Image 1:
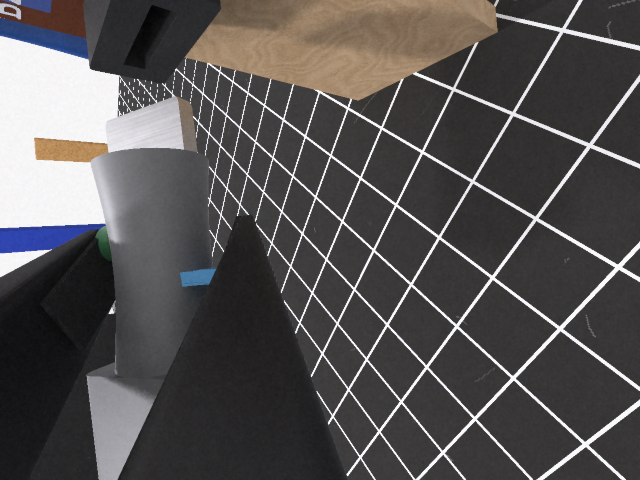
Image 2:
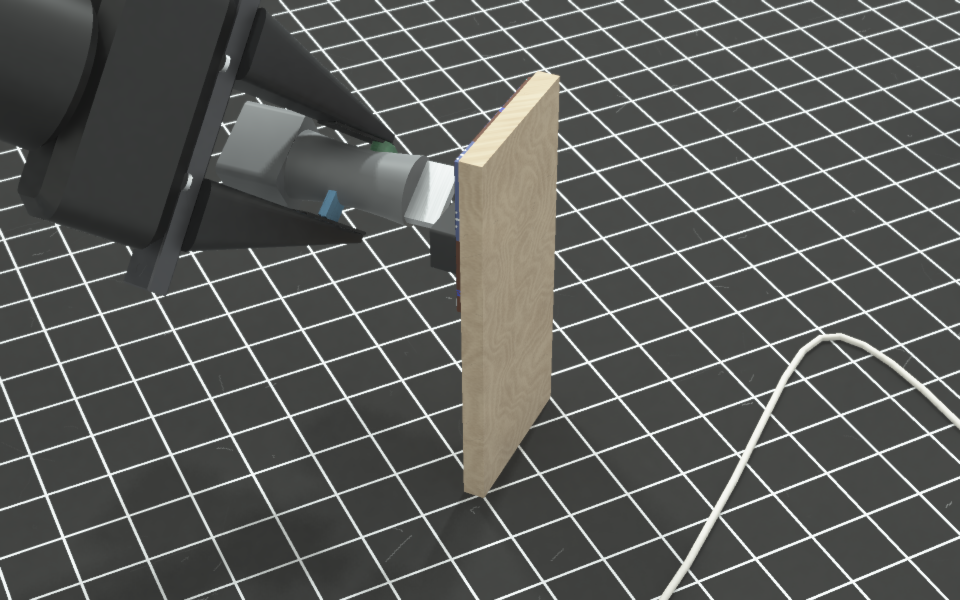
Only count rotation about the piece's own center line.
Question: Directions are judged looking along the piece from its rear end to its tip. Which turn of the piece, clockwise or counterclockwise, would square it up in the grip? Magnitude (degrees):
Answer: clockwise, 19°
